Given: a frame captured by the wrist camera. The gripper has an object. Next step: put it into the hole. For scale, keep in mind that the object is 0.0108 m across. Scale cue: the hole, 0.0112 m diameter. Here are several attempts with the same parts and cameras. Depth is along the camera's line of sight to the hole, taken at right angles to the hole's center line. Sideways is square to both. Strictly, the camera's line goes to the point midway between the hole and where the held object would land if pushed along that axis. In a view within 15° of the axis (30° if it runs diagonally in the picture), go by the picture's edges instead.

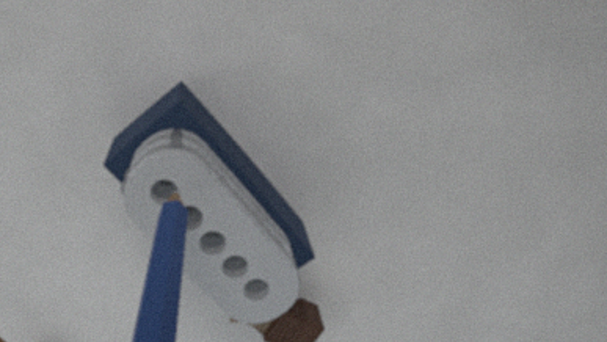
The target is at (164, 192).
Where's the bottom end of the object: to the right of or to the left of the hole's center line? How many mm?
right, 4.9 mm
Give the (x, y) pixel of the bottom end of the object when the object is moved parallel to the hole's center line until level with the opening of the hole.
(177, 190)

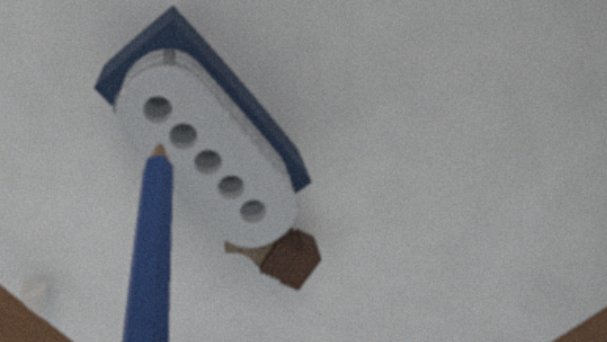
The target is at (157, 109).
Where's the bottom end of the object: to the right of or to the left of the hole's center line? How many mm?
right, 2.2 mm
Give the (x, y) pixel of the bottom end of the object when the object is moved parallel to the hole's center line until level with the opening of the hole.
(161, 133)

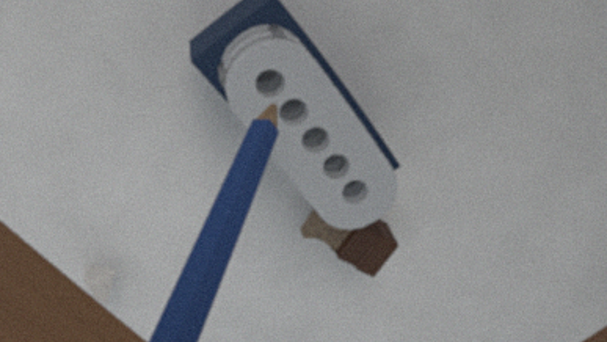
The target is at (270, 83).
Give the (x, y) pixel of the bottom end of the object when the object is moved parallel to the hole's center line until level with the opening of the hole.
(270, 88)

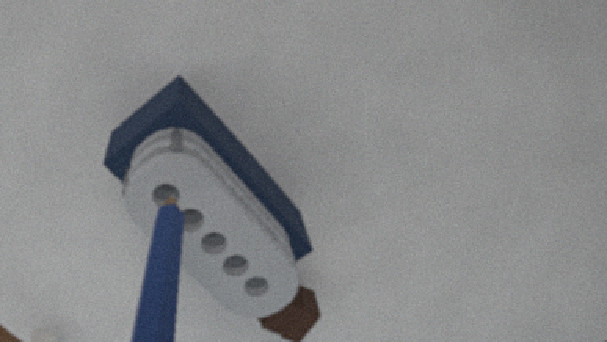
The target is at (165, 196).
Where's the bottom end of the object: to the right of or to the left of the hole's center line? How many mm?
right, 2.7 mm
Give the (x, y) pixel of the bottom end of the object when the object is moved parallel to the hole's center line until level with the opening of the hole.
(172, 193)

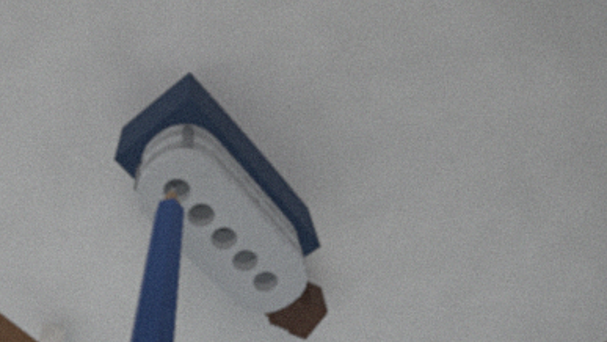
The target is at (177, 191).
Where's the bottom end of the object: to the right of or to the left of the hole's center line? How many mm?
left, 1.8 mm
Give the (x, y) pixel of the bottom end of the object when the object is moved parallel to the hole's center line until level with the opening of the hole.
(173, 183)

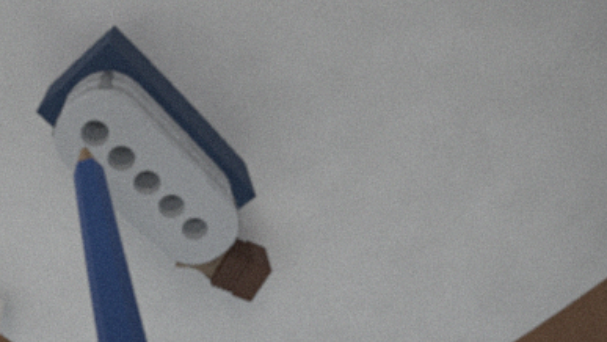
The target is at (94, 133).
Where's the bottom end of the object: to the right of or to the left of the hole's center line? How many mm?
left, 3.2 mm
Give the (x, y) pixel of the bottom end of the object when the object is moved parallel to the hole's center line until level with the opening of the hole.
(85, 136)

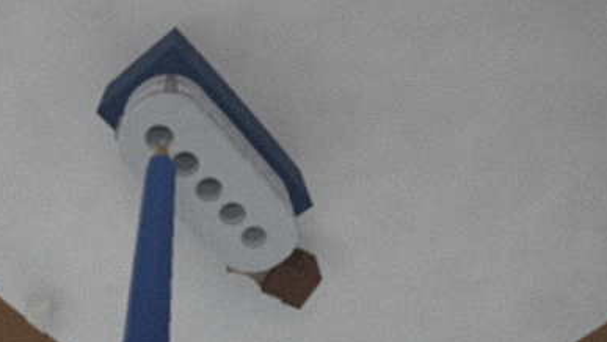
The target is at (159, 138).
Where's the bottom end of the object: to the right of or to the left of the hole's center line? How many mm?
right, 1.6 mm
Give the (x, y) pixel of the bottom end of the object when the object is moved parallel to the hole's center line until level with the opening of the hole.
(163, 136)

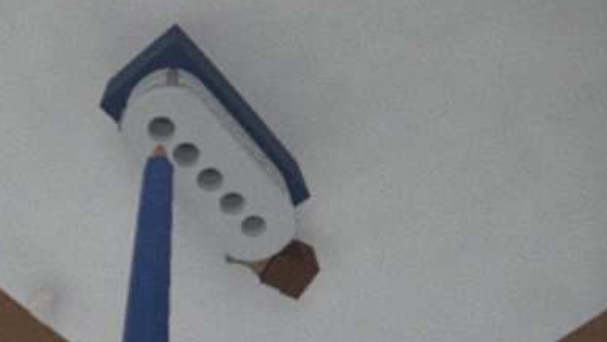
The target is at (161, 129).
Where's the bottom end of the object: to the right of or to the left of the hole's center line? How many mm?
0.0 mm
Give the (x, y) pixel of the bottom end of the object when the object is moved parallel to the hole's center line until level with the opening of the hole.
(161, 129)
